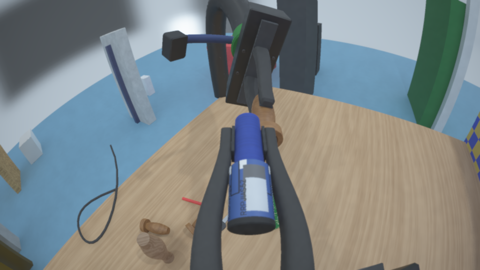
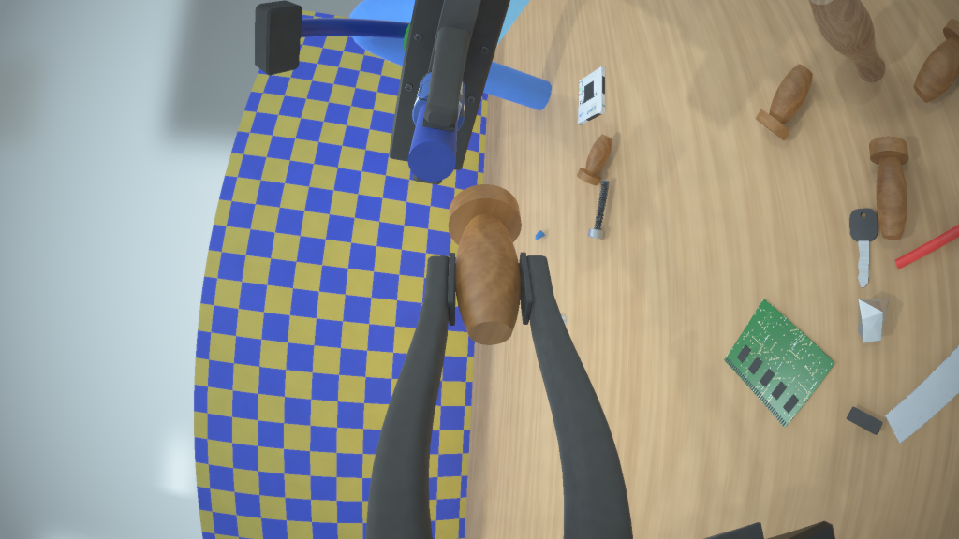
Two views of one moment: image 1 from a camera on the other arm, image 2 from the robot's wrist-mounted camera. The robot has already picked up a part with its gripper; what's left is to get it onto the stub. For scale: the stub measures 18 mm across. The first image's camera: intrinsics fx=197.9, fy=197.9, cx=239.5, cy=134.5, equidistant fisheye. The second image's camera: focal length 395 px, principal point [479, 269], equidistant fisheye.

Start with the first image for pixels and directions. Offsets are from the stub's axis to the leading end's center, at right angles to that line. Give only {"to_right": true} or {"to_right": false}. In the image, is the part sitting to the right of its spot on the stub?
{"to_right": true}

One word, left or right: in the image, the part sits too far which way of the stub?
right

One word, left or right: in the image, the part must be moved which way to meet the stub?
left

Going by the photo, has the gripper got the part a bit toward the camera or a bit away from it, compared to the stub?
A bit away from the camera, 26.7 mm.

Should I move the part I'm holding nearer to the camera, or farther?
I should move it nearer.
